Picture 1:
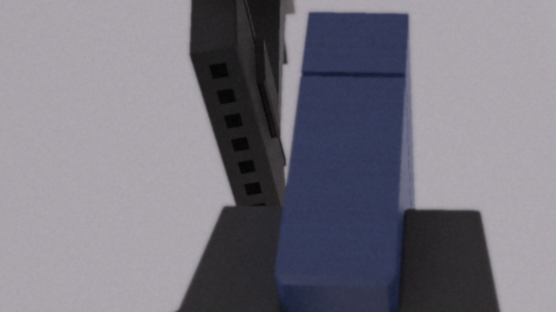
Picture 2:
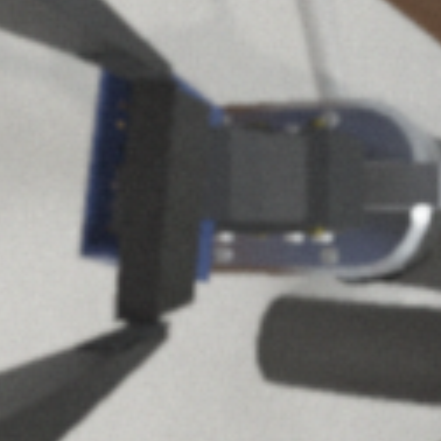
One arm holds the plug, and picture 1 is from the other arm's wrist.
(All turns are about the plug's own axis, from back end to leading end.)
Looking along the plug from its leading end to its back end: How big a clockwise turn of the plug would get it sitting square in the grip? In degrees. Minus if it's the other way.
5
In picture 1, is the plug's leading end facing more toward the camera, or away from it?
Toward
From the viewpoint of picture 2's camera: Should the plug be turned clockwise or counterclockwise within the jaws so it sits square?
Counterclockwise
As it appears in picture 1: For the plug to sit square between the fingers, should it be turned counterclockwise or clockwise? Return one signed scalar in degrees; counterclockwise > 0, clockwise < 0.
-5
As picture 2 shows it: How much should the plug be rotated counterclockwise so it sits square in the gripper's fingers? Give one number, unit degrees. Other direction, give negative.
5
